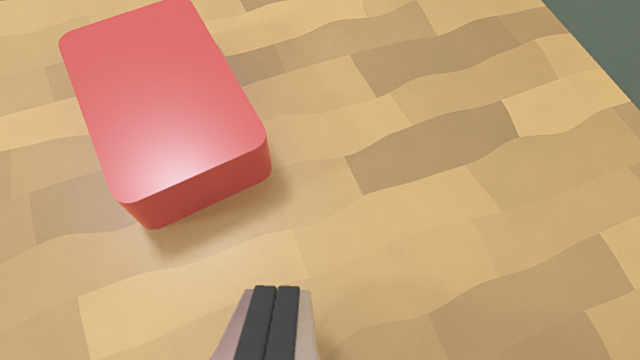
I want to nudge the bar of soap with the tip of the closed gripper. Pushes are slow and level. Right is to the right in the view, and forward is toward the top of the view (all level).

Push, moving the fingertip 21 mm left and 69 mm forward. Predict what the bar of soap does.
It slides, and turns counterclockwise by about 15° (seen from above).

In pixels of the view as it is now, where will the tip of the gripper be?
[227, 129]

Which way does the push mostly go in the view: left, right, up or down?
up

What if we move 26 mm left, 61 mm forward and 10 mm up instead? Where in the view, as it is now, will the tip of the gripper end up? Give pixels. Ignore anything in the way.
[207, 130]
